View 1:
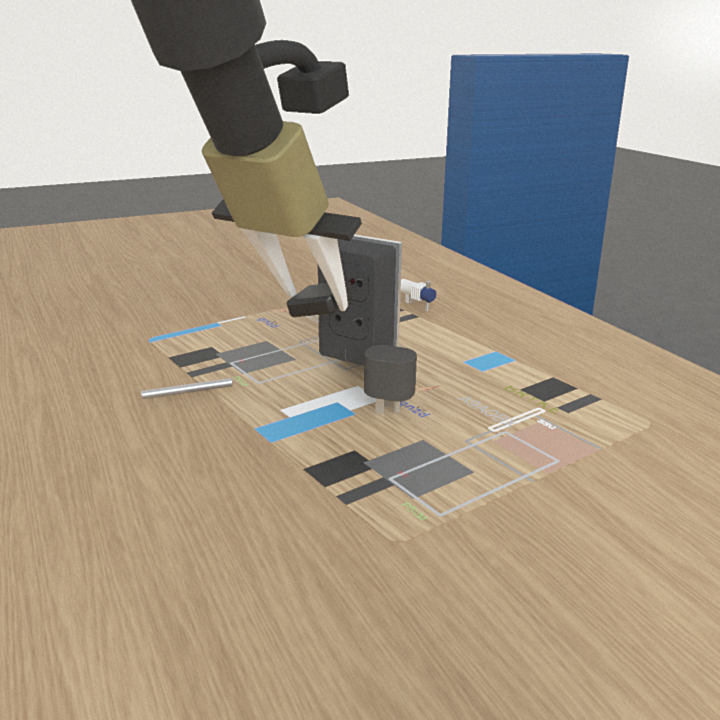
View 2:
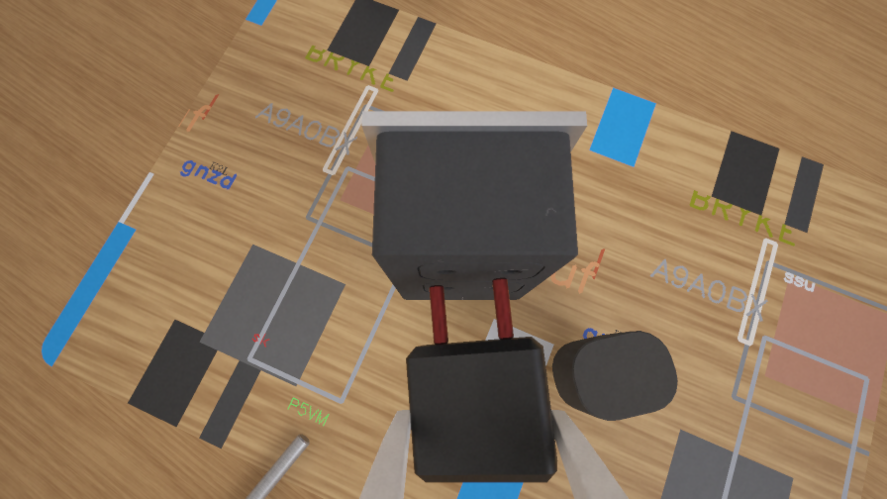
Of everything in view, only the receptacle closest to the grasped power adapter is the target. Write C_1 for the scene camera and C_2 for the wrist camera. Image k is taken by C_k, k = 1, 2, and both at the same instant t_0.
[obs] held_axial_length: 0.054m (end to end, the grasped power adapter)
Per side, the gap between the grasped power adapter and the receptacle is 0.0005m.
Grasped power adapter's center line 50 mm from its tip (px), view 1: x=310, y=306
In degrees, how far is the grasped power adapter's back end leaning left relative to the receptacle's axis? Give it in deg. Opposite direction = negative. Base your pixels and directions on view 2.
-5
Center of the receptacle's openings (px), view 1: x=348, y=281
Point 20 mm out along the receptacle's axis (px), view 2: x=480, y=341
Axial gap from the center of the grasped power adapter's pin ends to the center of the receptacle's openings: 2.9 mm
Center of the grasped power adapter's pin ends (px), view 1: x=342, y=282
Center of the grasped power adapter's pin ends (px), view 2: x=467, y=282
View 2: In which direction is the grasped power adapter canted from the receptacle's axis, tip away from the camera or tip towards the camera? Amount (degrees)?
Towards, 4°
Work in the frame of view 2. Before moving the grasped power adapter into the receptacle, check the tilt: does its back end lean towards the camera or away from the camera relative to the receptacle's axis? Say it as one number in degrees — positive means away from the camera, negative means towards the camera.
+4
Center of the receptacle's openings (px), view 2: x=479, y=272
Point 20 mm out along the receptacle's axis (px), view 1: x=334, y=288
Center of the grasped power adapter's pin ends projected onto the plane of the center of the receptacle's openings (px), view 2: x=467, y=272
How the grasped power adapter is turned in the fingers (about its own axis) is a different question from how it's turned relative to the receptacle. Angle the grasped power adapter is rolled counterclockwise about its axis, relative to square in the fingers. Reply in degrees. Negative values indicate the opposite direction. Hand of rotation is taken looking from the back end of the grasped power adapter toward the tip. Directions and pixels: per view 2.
+15
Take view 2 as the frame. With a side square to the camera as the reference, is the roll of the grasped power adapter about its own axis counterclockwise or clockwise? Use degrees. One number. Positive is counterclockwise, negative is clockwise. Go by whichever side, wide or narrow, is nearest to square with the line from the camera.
+11
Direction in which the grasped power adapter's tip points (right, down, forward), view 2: [-0.09, -0.98, 0.16]
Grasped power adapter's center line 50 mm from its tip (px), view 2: x=485, y=463
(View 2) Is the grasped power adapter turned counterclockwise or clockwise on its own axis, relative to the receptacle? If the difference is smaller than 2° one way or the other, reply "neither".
Counterclockwise
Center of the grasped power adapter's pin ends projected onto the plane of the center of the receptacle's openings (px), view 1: x=344, y=281
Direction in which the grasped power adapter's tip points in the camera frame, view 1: [0.43, -0.43, 0.79]
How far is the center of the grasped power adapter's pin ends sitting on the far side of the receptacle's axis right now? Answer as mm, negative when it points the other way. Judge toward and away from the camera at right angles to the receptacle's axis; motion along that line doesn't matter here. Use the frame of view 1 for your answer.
+3.1
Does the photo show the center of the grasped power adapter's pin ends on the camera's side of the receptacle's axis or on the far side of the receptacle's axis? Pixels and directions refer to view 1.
Far side
